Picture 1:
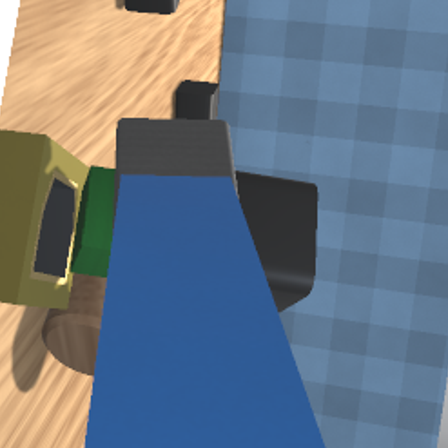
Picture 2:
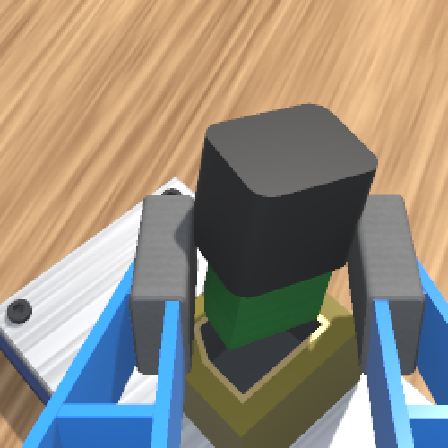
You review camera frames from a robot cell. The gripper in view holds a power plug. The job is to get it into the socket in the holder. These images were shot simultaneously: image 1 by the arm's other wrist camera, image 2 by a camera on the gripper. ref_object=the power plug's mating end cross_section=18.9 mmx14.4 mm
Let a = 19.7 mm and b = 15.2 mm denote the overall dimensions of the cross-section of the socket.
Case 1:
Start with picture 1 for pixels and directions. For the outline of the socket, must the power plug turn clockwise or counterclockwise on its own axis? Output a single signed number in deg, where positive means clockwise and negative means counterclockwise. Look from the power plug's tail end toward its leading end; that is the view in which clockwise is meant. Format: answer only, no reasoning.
-12
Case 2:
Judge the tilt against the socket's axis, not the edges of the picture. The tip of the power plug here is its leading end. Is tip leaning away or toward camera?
toward
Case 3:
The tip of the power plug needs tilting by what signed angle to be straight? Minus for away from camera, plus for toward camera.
-18°
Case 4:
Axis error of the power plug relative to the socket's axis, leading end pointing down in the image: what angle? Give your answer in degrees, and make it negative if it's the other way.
-1
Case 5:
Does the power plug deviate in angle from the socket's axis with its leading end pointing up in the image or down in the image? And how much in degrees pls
Up, 1°
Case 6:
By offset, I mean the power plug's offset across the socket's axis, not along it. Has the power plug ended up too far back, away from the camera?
Yes
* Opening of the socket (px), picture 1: x=57, y=228
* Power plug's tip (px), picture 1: x=80, y=217
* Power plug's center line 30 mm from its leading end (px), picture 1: x=253, y=245
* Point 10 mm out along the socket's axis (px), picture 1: x=115, y=237
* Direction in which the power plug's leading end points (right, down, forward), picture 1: [-0.98, -0.17, -0.08]
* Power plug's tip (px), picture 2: x=253, y=306
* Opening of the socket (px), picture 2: x=254, y=331
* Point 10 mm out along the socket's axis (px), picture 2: x=251, y=302
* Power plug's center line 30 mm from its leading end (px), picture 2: x=283, y=180
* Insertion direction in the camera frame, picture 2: [0.09, 0.66, 0.74]
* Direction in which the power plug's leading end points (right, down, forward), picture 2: [-0.15, 0.80, 0.58]
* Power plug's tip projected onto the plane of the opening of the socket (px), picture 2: x=254, y=314
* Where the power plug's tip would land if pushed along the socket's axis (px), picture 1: x=63, y=215
